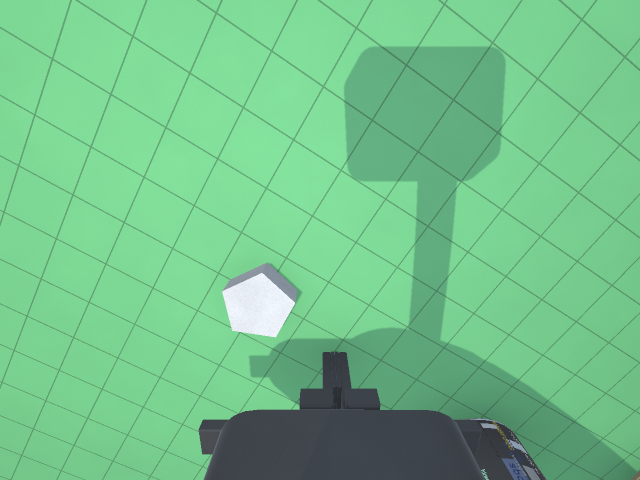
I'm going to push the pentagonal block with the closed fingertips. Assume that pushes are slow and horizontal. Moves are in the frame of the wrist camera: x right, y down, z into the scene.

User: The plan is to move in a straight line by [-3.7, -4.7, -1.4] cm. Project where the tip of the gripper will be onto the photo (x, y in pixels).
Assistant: [269, 290]

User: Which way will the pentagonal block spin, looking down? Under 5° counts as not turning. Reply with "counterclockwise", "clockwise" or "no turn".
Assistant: counterclockwise
